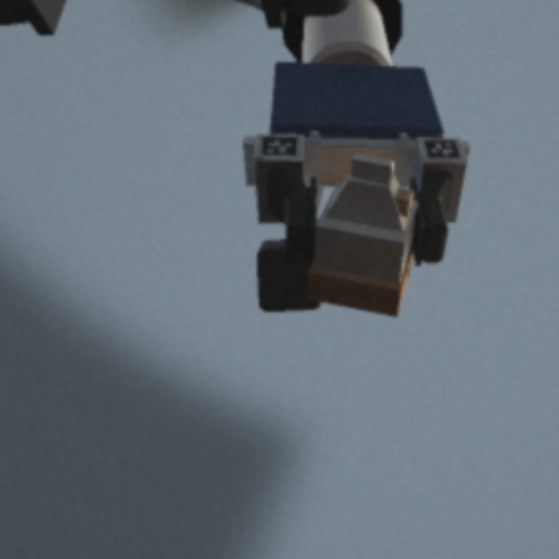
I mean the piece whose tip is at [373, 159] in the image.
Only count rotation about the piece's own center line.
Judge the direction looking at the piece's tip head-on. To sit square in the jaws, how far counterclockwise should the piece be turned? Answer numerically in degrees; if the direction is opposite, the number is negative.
17
